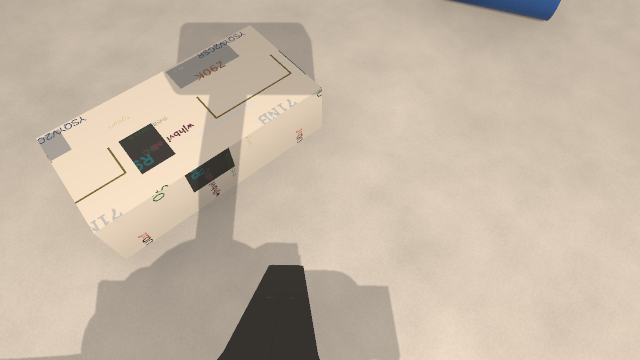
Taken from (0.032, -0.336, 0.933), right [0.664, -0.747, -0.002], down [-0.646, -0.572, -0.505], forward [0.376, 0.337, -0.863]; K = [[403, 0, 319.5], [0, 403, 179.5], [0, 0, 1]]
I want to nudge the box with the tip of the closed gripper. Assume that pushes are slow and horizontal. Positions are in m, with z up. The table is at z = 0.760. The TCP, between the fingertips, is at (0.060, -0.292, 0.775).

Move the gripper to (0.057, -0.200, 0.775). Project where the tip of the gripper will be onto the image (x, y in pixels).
(142, 150)

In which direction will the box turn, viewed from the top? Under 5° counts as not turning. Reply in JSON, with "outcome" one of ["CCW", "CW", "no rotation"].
{"outcome": "CW"}
